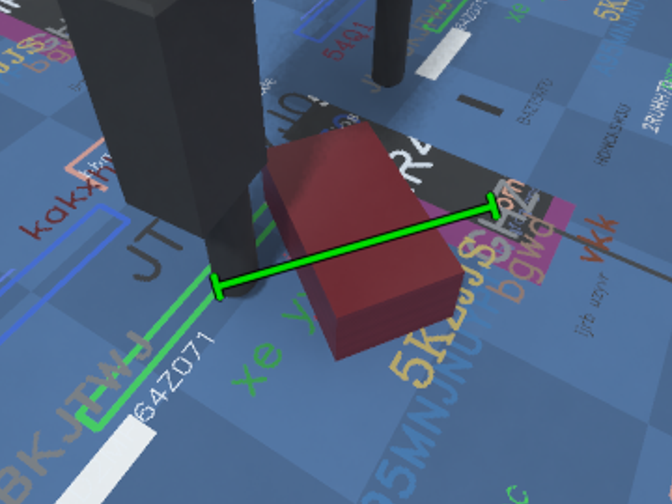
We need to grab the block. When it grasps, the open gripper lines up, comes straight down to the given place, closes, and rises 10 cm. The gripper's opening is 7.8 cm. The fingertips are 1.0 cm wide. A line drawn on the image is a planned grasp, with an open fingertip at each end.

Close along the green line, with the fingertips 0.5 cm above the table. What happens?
It's held firmly, and lifts cleanly.
